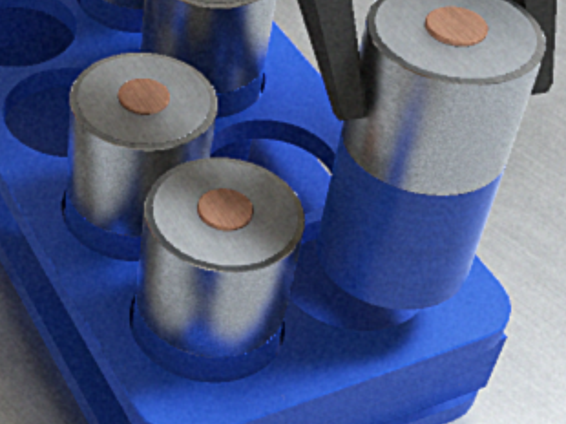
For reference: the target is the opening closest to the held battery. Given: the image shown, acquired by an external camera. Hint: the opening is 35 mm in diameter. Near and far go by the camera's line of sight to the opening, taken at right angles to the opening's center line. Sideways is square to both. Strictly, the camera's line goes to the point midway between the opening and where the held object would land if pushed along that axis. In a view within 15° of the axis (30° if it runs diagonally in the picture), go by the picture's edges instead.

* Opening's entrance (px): (352, 272)
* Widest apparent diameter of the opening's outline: 155 px
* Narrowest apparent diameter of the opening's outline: 109 px
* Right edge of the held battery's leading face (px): (467, 275)
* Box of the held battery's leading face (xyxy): [316, 204, 468, 311]
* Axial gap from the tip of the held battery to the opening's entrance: 14.5 mm
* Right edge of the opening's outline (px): (427, 293)
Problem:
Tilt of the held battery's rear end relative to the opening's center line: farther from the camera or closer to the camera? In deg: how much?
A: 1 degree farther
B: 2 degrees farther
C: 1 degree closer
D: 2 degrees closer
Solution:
B
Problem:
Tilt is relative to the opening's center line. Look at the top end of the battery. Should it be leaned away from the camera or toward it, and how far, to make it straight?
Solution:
Toward the camera, 2 degrees
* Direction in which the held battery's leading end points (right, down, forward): [0.00, 0.70, 0.71]
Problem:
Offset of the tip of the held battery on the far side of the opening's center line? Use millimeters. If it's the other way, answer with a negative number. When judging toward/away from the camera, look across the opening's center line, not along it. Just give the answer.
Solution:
-5.7
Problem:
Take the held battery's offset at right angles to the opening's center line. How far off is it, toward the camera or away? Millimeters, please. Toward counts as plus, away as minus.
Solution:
+5.7 mm
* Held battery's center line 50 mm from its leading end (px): (442, 75)
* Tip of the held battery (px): (391, 255)
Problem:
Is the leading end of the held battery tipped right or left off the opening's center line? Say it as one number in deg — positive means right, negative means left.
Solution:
1
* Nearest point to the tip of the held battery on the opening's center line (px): (364, 229)
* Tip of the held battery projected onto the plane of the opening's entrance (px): (378, 298)
